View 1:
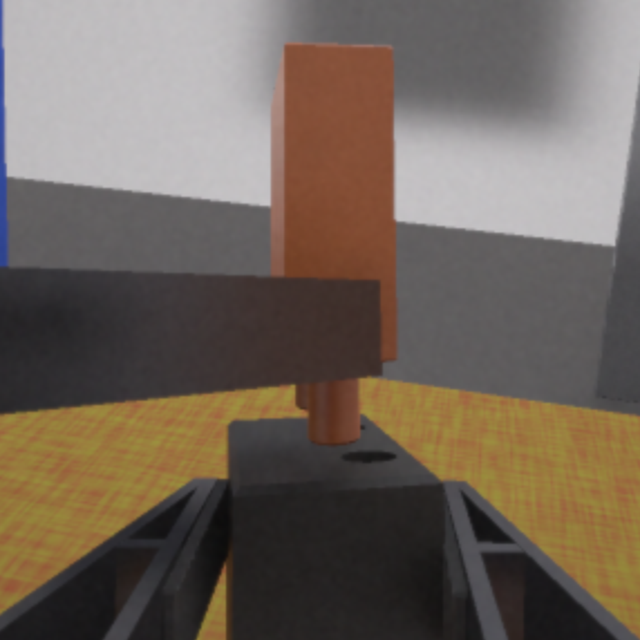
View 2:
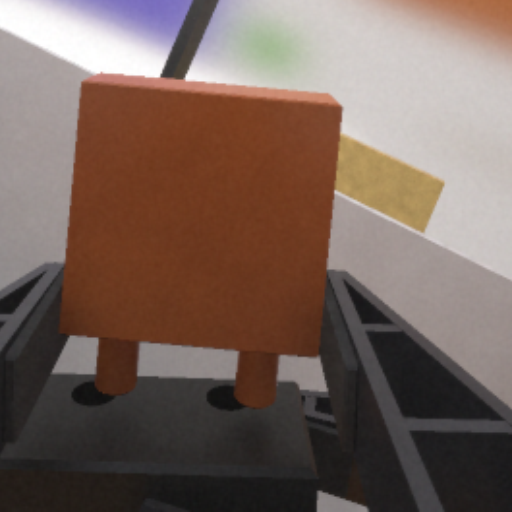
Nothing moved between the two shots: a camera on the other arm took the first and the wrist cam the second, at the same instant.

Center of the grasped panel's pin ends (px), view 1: [324, 422]
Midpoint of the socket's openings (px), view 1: [354, 440]
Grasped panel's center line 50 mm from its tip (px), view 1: [322, 146]
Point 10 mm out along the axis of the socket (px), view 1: [353, 385]
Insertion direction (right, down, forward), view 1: [0.02, 0.99, -0.14]
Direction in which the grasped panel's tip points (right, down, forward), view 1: [0.01, 0.99, -0.10]
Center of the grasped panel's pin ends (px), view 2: [185, 392]
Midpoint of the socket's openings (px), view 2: [161, 395]
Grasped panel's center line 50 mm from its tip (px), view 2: [207, 150]
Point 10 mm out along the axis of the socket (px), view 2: [164, 349]
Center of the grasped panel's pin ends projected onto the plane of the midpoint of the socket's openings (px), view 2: [183, 413]
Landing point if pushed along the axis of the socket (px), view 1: [324, 447]
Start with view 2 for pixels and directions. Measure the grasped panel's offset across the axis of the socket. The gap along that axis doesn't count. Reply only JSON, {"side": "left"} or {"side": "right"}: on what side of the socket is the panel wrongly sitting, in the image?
{"side": "right"}
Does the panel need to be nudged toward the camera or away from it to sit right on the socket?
Away from it
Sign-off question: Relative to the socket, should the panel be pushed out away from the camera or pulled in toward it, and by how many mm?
Out away from the camera, 6.5 mm
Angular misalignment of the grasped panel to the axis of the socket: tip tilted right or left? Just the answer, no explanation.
Left
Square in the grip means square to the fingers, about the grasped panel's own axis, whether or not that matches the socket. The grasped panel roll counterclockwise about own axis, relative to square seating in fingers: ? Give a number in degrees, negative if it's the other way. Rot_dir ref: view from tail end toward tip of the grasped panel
0.0
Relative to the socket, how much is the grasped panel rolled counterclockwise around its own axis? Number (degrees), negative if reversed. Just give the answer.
-1.4
